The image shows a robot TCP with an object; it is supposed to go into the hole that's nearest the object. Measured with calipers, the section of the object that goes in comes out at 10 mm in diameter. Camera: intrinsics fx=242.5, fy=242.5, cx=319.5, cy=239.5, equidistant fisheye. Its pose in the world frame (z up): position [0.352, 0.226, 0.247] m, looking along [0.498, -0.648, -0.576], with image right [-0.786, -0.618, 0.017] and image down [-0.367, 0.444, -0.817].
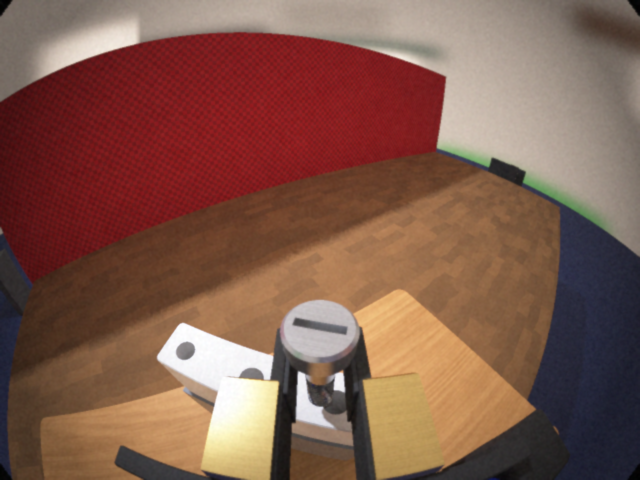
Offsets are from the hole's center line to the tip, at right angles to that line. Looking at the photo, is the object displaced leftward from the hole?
Yes
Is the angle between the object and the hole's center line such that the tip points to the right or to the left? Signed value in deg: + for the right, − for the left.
+1.6
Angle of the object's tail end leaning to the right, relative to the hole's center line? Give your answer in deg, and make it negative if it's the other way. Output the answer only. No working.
-1.6
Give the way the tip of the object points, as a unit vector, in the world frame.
[-0.04, 0.02, -1.00]
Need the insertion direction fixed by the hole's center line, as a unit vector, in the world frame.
[0.00, 0.00, -1.00]
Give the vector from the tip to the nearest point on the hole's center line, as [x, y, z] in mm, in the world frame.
[-5.4, -3.6, 0.0]
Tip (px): (320,396)
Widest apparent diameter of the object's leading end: 25 px
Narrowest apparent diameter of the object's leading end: 21 px
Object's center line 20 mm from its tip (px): (320,376)
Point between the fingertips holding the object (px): (320,348)
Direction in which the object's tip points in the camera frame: [0.00, 0.84, 0.54]
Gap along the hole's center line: 7.0 mm
